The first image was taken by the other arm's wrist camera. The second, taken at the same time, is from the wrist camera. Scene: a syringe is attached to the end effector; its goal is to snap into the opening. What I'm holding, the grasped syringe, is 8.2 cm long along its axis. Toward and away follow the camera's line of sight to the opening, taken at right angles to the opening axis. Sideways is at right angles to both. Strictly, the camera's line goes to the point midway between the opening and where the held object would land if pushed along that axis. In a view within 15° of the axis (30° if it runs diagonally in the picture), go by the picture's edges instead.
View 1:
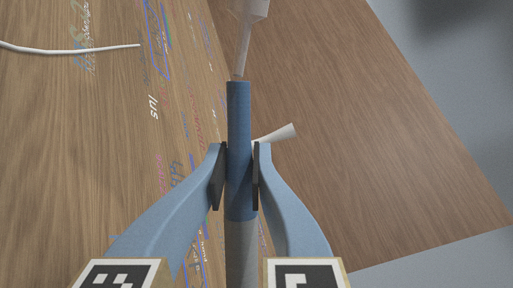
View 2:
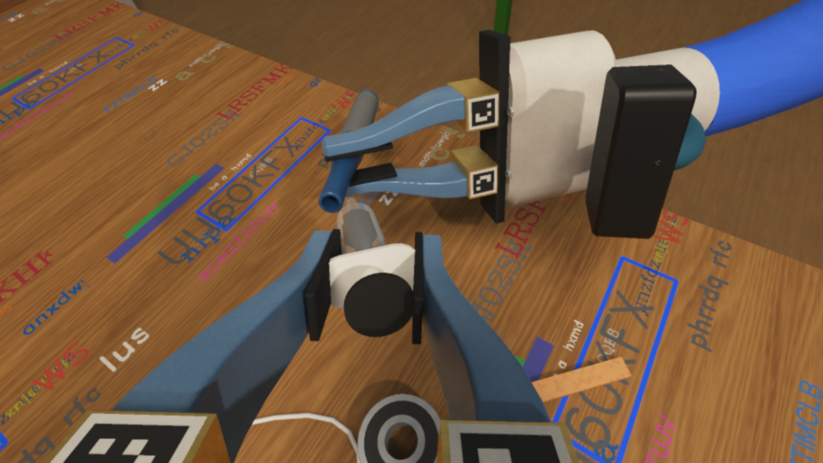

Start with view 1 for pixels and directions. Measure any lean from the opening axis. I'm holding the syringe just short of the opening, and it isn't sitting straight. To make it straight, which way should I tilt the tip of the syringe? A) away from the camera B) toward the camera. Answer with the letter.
B
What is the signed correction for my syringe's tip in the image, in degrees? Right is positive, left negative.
9°
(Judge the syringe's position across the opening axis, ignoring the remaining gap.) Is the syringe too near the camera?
Yes
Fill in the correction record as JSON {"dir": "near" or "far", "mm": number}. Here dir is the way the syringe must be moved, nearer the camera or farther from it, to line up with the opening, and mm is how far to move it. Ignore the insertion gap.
{"dir": "far", "mm": 10}
